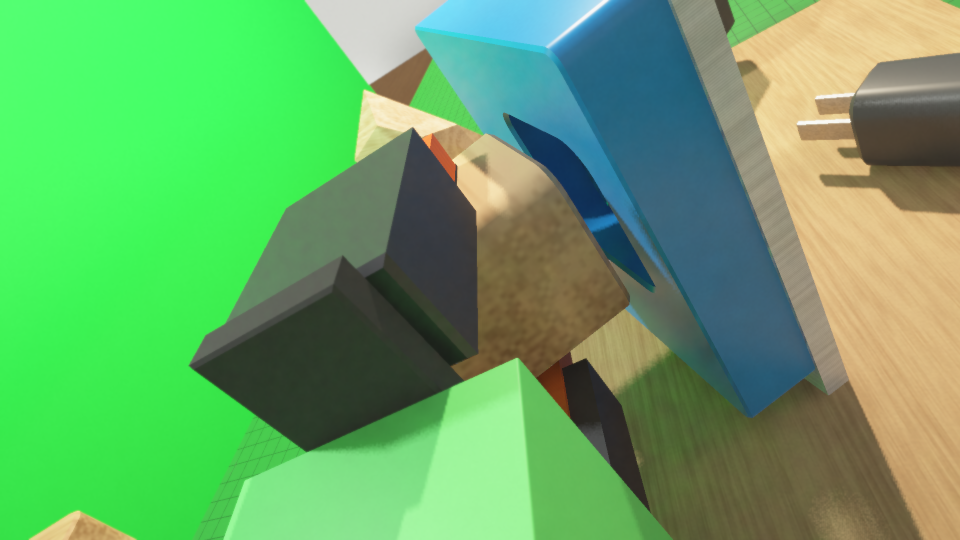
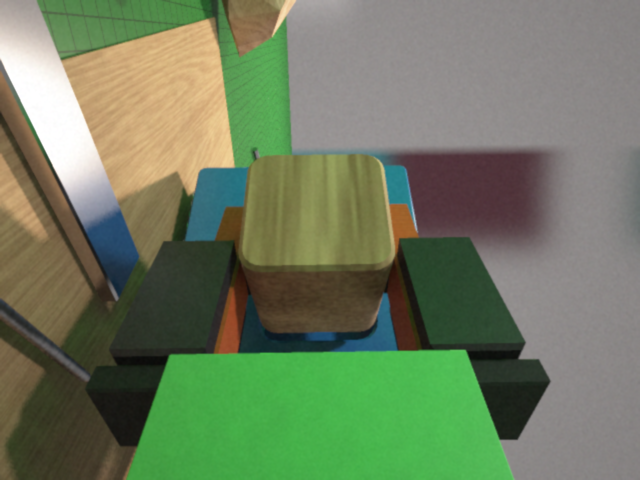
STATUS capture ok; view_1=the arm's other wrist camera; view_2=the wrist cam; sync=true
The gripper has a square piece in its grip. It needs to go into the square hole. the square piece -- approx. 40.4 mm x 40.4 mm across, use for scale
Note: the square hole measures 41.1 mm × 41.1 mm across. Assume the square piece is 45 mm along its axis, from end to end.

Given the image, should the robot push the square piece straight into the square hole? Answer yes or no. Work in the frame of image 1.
Yes. It's lined up and straight, so guide it straight in.

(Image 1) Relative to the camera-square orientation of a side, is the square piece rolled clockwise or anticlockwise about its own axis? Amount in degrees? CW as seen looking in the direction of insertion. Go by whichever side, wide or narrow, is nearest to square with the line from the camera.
31 degrees clockwise
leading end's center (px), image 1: [558, 213]
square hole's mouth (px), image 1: [575, 200]
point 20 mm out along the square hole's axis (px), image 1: [506, 254]
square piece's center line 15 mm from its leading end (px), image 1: [506, 254]
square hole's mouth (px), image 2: [317, 286]
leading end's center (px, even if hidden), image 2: [317, 280]
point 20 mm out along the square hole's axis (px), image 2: [317, 260]
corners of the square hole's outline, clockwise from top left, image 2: [266, 242], [367, 240], [376, 338], [259, 340]
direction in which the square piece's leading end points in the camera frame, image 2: [0.00, 0.55, 0.84]
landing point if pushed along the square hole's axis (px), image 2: [317, 286]
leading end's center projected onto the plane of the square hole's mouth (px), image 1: [575, 199]
